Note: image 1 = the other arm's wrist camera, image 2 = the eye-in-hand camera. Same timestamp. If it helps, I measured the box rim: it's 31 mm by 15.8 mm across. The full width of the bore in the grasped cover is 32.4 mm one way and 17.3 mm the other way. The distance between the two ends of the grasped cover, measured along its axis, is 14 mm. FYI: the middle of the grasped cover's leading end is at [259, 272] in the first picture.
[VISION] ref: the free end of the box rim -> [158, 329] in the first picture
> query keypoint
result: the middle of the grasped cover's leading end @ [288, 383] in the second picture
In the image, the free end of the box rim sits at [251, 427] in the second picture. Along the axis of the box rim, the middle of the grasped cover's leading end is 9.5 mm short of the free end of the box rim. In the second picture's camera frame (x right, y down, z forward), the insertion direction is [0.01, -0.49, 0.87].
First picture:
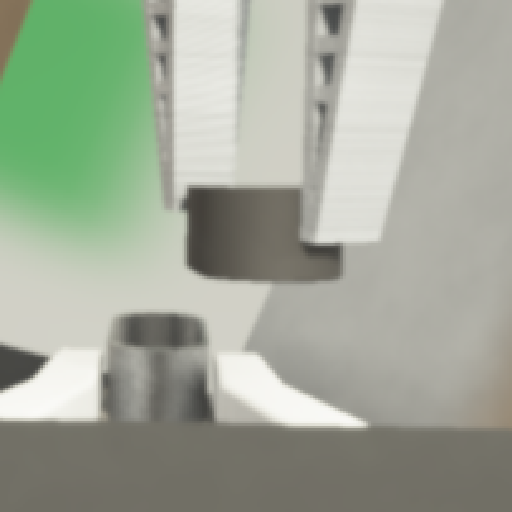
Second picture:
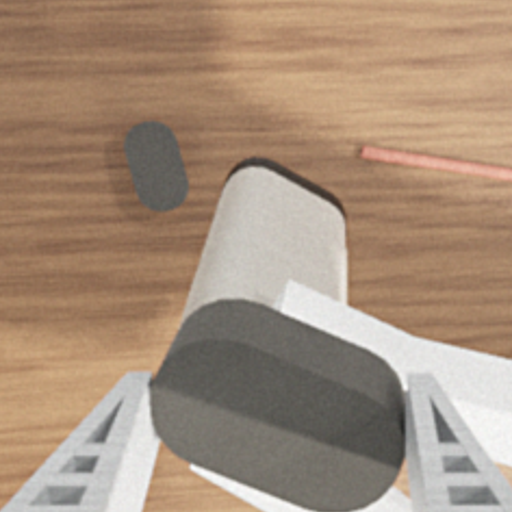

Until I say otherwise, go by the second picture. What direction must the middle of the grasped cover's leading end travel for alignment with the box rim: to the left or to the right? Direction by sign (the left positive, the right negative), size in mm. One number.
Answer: 5.0
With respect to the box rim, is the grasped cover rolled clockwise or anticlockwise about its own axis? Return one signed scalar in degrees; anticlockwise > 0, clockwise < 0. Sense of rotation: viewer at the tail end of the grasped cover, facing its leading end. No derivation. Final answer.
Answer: 7
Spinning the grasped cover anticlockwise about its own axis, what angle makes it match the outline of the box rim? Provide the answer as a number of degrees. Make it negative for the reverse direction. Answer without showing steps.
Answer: -7
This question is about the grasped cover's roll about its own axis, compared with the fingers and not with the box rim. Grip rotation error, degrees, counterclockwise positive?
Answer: -23°
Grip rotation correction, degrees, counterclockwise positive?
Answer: +23°
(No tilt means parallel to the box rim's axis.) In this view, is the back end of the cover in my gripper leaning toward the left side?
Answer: Yes
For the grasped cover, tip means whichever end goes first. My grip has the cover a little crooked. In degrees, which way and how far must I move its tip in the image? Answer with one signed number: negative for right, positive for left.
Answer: 4°
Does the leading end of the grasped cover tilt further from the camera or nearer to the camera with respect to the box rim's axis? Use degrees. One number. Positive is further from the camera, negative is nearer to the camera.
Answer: 1
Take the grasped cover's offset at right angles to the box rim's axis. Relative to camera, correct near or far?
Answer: Far
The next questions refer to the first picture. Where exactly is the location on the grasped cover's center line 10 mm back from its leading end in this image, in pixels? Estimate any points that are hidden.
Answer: [261, 209]
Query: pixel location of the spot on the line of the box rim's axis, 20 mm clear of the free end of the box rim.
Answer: [161, 206]
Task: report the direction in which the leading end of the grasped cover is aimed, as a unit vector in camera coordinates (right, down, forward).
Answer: [-0.01, 0.99, 0.12]
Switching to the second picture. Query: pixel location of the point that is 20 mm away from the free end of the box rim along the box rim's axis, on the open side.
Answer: [240, 501]
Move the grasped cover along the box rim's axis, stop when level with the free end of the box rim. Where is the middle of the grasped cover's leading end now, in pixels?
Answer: [291, 352]
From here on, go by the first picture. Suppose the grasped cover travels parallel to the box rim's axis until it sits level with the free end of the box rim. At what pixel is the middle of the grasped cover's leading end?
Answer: [257, 330]
